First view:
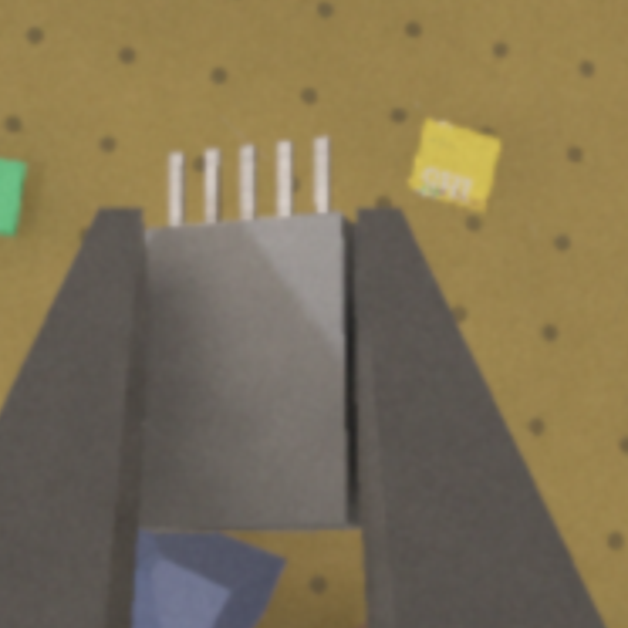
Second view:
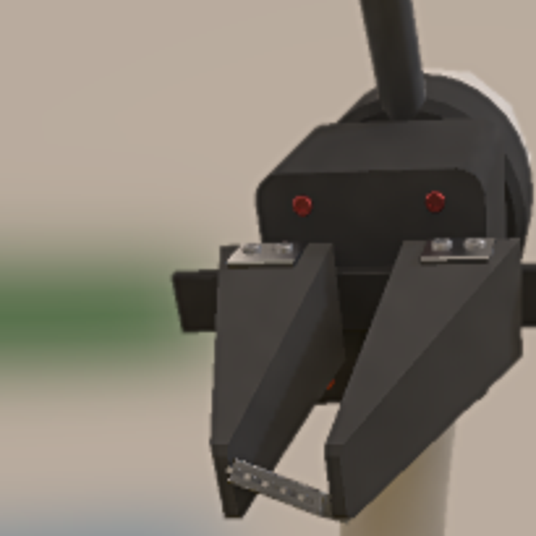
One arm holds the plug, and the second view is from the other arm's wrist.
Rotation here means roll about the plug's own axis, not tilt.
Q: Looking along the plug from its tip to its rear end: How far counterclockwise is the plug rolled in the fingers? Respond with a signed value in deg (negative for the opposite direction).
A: -20

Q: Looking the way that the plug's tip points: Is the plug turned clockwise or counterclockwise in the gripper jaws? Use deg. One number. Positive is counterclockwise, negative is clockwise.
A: 20

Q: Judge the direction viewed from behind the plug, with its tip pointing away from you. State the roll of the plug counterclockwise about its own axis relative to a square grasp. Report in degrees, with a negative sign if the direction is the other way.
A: 20
